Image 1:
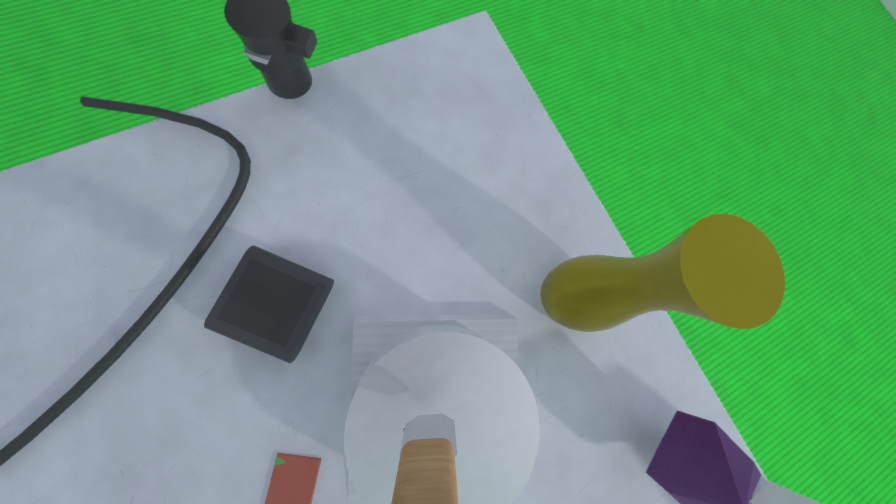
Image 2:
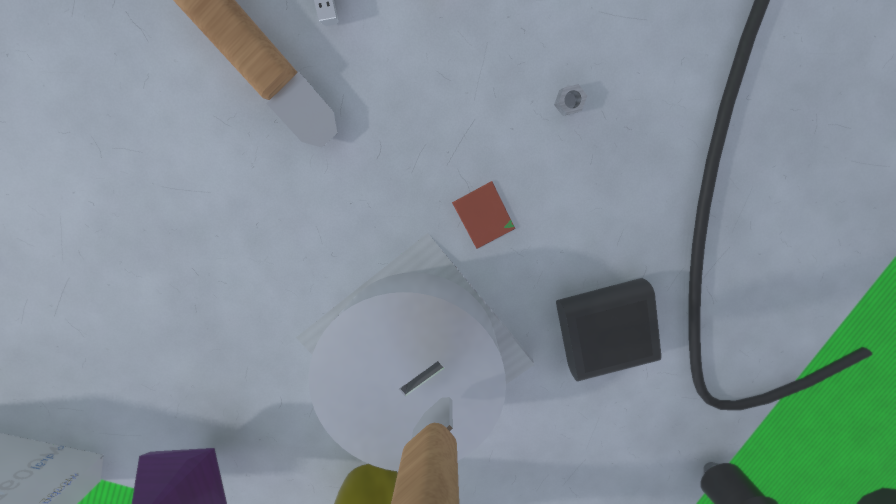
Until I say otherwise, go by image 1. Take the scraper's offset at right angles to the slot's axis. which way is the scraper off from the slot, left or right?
right
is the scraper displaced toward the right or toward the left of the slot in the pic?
toward the right
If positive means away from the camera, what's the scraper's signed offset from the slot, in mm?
-10 mm
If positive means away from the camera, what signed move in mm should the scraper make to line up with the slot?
+10 mm
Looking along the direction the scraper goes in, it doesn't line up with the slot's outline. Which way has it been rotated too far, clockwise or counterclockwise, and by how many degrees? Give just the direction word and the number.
counterclockwise 4
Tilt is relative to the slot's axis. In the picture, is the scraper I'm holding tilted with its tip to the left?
No
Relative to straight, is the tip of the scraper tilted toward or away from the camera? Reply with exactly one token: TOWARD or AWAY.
TOWARD
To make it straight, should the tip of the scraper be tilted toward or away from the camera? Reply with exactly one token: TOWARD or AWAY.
AWAY
